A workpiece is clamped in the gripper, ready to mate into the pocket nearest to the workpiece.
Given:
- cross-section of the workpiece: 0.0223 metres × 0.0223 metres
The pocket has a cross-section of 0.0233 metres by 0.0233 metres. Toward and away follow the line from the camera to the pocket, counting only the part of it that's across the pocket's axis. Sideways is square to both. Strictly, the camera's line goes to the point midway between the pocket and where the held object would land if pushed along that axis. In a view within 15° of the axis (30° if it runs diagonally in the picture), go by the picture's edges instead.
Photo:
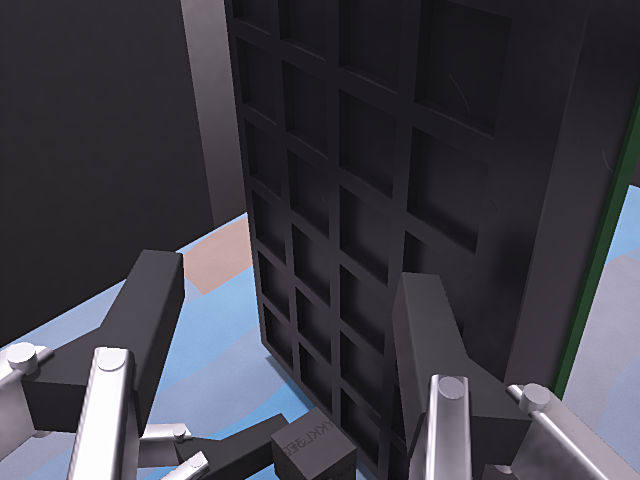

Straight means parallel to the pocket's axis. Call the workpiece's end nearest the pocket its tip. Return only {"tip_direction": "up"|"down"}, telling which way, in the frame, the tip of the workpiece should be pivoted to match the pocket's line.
{"tip_direction": "down"}
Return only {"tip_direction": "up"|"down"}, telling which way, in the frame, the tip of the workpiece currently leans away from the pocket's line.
{"tip_direction": "up"}
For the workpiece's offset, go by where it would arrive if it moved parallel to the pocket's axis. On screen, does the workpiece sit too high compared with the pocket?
No
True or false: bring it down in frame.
False
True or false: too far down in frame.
True
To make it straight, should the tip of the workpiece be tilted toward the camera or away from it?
The tip should be tilted 1.6° toward the camera.
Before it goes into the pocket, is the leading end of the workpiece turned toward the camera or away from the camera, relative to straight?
away
